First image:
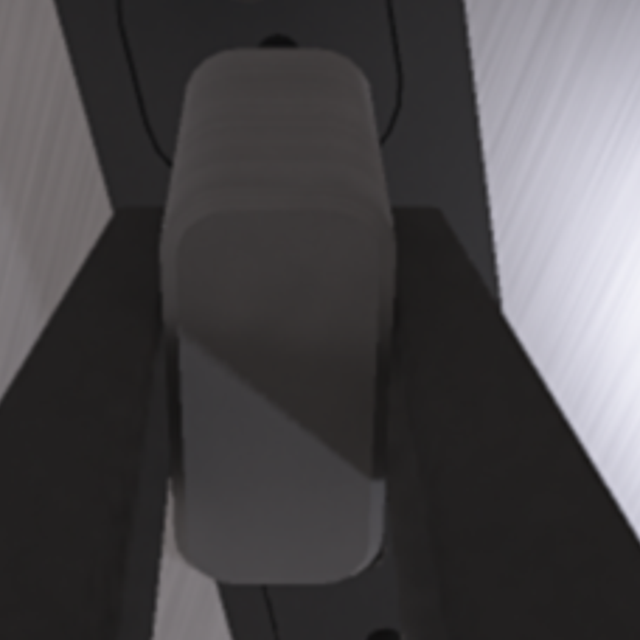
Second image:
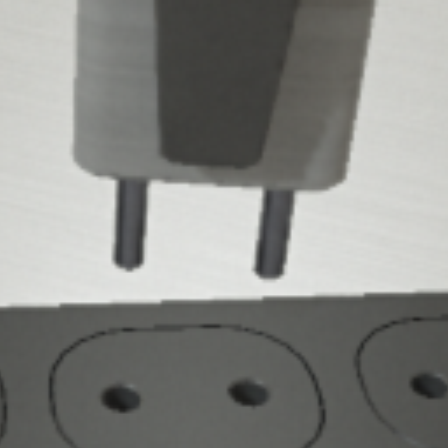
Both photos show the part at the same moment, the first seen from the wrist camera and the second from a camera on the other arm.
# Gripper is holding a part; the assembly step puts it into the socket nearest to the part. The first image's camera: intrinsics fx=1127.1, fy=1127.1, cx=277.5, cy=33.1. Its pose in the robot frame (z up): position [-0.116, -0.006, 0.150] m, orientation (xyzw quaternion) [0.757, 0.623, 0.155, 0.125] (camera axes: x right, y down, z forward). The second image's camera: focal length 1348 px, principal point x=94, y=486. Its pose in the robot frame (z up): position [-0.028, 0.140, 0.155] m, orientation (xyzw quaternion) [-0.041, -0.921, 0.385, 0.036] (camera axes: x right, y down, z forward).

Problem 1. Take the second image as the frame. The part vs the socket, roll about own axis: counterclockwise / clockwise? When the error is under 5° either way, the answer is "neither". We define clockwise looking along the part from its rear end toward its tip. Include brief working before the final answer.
Across its tip, its midline runs from x=112, y=263 to x=283, y=275
Matched to the socket, that would run from x=113, y=271 to x=281, y=267
So it's rolled about 10° clockwise
Answer: clockwise

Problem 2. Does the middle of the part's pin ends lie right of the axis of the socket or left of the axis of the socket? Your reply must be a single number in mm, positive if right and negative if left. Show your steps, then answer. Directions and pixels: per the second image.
Tip at x=198, y=269, socket at x=186, y=394
Gap along the axis ≈ 22.2 mm
Pushed straight in, it lands at x=184, y=394
Its miss has a component of 1.4 px left
Scale that way ≈ 6.82 px/mm
Offset = 1.4 / 6.82 = 0.2 mm
Answer: -0.2

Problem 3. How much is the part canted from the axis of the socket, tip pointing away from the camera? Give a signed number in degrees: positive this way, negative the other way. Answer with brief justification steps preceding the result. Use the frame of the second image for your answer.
If it were straight, the part would be seen about 55° from end-on
It's seen about 59° from end-on
Its rear end leans 59 - 55 = 4° farther from the camera, so its tip points closer to the camera
Answer: -4
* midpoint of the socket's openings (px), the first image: x=263, y=49
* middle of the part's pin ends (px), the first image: x=278, y=137
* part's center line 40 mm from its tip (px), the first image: x=278, y=411
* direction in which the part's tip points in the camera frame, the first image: [0.00, -0.39, 0.92]
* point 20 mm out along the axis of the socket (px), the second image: x=198, y=282
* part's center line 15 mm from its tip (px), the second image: x=208, y=166
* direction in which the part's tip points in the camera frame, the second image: [-0.04, 0.77, 0.64]
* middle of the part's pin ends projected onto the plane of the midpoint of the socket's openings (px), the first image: x=263, y=51
